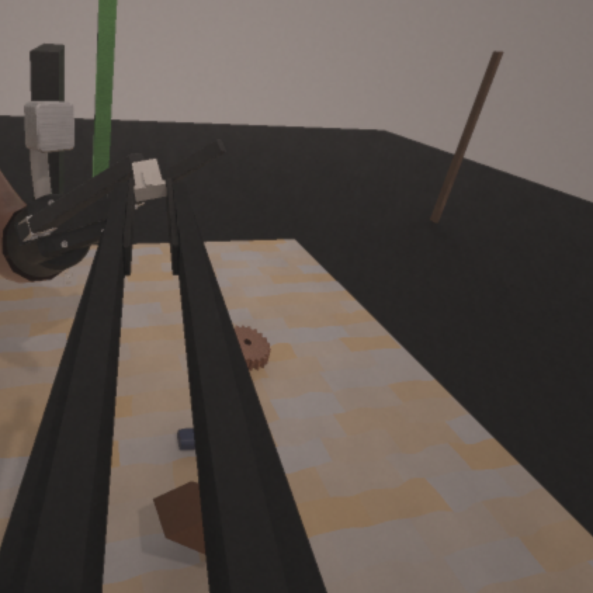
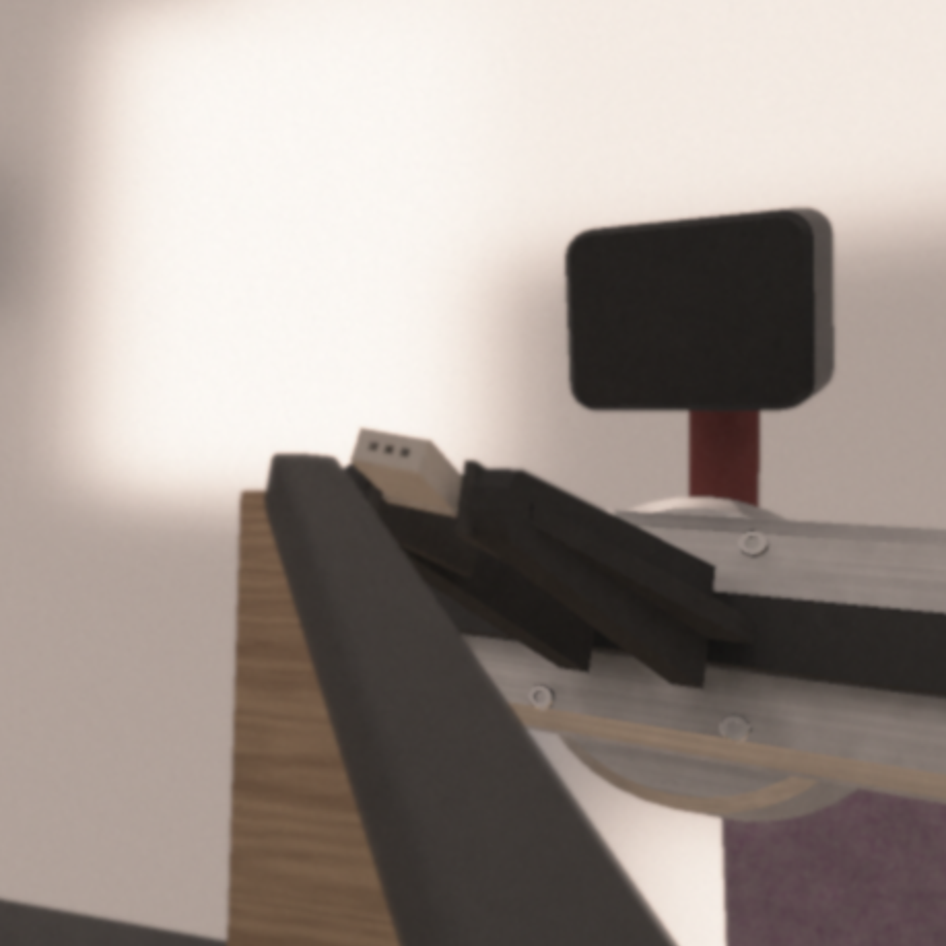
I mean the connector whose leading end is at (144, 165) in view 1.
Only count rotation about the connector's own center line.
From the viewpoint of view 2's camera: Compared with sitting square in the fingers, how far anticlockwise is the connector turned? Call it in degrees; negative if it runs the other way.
-7.3
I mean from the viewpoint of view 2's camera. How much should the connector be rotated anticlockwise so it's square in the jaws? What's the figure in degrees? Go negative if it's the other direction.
7.3
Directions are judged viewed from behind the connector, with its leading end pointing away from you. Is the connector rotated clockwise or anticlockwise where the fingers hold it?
Anticlockwise
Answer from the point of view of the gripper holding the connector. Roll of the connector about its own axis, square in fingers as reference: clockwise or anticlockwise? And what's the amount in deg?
Anticlockwise, 7.3°
